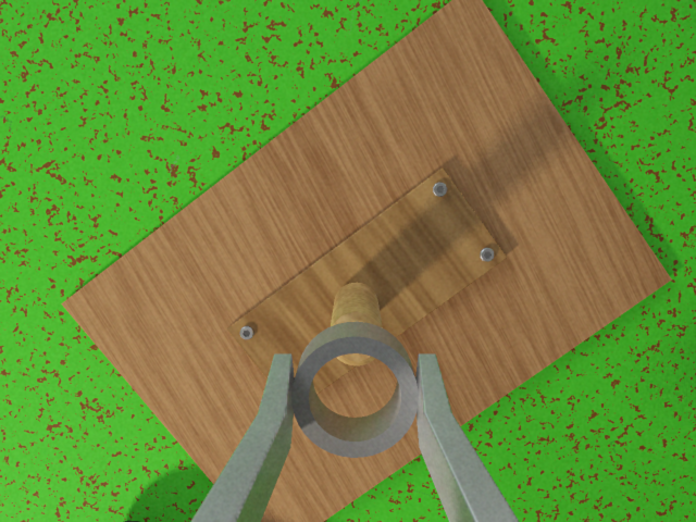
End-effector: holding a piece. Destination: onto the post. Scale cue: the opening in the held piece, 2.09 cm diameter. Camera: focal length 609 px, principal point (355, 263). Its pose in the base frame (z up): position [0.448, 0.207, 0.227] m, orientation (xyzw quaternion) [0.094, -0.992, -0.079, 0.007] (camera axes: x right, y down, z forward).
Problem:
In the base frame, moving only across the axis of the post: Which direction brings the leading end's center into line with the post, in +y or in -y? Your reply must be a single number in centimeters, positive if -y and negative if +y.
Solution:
0.19

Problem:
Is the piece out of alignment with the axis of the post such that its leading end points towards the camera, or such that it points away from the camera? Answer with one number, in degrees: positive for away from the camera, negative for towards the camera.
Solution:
0

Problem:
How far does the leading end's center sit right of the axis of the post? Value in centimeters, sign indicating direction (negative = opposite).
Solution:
-0.04

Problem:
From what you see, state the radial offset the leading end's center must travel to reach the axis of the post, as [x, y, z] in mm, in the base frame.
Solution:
[0.0, -1.9, 0.0]

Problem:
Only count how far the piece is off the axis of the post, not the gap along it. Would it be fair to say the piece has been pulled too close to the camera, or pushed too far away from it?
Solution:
pushed

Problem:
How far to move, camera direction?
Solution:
1.9 mm toward the camera.

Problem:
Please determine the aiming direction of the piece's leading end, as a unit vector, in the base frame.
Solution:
[0.00, 0.00, -1.00]
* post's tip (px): (356, 341)
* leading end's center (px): (355, 377)
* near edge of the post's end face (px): (356, 320)
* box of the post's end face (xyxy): [335, 320, 377, 361]
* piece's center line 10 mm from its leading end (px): (355, 392)
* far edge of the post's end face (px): (356, 361)
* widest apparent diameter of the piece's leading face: 116 px
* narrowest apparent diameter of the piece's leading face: 110 px
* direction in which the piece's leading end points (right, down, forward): [0.00, -0.16, 0.99]
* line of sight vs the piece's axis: 20°
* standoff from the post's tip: 2.54 cm
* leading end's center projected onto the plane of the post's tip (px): (355, 347)
